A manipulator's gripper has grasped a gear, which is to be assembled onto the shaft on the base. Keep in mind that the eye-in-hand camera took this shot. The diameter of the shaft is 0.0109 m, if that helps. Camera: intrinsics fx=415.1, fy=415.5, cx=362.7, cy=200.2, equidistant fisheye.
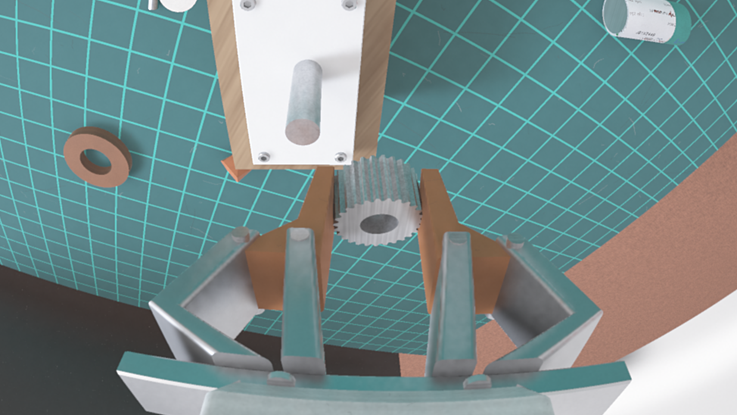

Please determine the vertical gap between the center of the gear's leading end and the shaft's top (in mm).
4 mm
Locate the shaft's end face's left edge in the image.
(285, 133)
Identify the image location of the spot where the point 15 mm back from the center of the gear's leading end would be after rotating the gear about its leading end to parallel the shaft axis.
(378, 218)
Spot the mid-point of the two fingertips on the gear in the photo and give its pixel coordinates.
(376, 195)
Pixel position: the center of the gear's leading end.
(374, 182)
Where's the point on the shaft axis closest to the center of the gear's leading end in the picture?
(301, 140)
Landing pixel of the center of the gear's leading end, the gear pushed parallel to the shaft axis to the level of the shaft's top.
(373, 174)
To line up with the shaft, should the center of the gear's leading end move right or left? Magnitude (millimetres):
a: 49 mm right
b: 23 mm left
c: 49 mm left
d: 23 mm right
b
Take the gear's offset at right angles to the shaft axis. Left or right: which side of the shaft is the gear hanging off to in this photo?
right
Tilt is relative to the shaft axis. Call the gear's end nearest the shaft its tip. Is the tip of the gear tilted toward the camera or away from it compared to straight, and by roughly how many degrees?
Toward the camera, 6°
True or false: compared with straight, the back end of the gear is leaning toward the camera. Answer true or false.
false
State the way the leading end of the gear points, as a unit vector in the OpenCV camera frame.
[-0.07, -0.83, 0.56]
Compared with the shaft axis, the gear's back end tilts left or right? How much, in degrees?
right, 1°
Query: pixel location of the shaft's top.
(302, 132)
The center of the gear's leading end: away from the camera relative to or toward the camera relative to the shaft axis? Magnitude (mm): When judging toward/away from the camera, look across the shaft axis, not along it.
away, 20 mm
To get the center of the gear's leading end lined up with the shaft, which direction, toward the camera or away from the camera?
toward
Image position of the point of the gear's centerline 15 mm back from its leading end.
(378, 220)
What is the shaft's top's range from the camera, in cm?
12.8 cm
